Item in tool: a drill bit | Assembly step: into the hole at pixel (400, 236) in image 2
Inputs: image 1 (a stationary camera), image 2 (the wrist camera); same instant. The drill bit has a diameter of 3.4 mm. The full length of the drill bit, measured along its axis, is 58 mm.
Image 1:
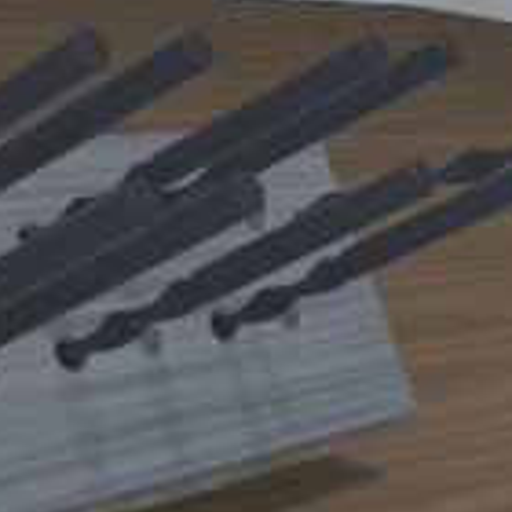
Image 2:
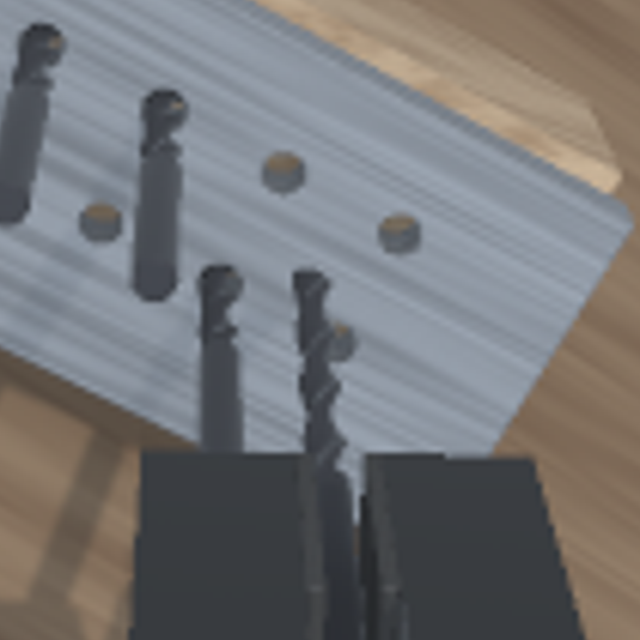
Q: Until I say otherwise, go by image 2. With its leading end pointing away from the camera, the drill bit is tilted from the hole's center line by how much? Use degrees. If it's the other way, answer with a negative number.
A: -9
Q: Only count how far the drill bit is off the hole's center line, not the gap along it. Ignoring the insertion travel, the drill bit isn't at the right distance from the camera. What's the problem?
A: It's too close to the camera.
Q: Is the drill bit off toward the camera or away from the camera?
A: toward the camera
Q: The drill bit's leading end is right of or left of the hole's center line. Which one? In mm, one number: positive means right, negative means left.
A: -8
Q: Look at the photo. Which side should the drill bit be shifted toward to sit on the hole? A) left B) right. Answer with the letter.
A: B
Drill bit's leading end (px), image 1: (300, 217)
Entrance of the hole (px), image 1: (255, 216)
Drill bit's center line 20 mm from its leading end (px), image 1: (465, 168)
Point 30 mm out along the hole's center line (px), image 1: (466, 107)
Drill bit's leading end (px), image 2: (313, 277)
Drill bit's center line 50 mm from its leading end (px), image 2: (339, 628)
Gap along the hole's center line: 11 mm
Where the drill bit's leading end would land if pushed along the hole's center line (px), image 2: (308, 237)
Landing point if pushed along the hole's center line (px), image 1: (228, 254)
